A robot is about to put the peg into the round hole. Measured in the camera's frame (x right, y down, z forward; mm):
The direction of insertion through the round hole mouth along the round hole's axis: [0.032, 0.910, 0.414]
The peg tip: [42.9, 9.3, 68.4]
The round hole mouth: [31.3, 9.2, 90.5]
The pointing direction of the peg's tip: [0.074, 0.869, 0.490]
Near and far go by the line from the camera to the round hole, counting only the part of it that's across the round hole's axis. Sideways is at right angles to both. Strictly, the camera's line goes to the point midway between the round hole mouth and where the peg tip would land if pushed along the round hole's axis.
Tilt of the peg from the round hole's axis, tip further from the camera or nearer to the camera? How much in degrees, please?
5.5 degrees further
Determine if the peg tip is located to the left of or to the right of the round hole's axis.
right
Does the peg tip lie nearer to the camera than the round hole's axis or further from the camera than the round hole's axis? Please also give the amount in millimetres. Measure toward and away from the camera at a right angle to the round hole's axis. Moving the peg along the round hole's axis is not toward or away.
12.4 mm nearer
